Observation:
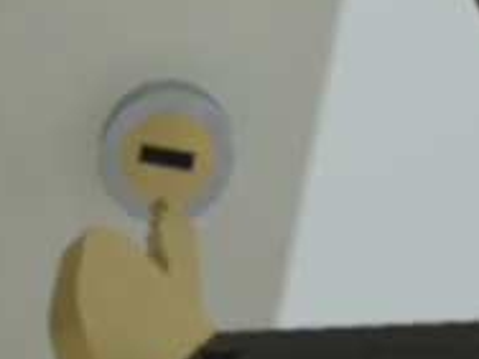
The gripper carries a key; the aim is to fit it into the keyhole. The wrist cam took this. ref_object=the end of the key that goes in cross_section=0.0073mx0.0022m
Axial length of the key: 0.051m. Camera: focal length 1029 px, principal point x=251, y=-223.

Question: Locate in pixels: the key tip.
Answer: x=170, y=207
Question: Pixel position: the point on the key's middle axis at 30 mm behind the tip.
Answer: x=170, y=336
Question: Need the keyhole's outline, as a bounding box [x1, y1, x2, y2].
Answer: [137, 143, 196, 171]
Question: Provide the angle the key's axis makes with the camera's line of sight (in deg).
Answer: 23 degrees
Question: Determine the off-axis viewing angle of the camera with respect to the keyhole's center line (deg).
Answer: 20 degrees
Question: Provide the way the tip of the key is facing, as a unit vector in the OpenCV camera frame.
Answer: [-0.08, 0.00, 1.00]
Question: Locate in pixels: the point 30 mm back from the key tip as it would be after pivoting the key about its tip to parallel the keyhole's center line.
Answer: x=170, y=336
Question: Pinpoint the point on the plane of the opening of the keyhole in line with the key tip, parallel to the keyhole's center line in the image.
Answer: x=170, y=160
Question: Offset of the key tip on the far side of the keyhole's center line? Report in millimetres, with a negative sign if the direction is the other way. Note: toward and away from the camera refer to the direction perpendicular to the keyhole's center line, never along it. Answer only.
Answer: 0
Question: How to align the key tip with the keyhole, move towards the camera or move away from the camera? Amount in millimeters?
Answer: 0 mm
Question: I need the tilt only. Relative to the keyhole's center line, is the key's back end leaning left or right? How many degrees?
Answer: 0 degrees
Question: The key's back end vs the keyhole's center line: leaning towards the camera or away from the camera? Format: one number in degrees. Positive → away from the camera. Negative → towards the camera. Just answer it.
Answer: 0
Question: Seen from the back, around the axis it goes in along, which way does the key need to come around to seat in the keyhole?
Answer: Counterclockwise
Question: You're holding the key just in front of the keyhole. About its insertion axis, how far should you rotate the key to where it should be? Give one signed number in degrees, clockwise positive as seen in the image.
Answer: -37°
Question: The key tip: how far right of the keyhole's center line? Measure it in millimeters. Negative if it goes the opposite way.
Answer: 1
